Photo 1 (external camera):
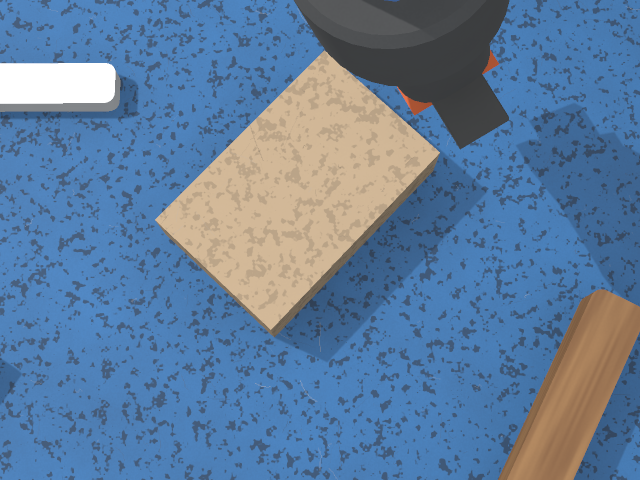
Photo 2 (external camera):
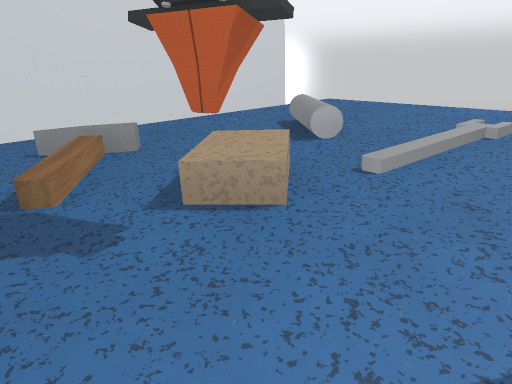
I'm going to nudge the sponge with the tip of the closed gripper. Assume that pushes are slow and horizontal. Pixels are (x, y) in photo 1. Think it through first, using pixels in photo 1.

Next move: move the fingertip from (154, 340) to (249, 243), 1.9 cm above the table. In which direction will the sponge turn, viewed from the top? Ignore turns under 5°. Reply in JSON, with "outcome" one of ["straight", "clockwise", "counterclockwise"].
Center of mass: (299, 194)
The line of the push goes through the center of mass.
That leaves almost no lever to turn it.
Answer: {"outcome": "straight"}
